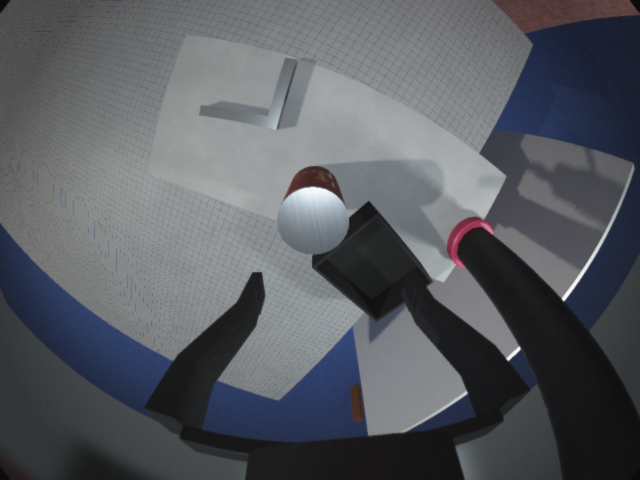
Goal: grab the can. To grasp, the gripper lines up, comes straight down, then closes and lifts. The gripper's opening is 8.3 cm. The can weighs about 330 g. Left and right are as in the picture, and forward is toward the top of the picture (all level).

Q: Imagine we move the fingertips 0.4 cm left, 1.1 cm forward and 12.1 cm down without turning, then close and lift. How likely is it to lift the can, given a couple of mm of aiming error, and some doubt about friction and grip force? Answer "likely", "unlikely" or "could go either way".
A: could go either way
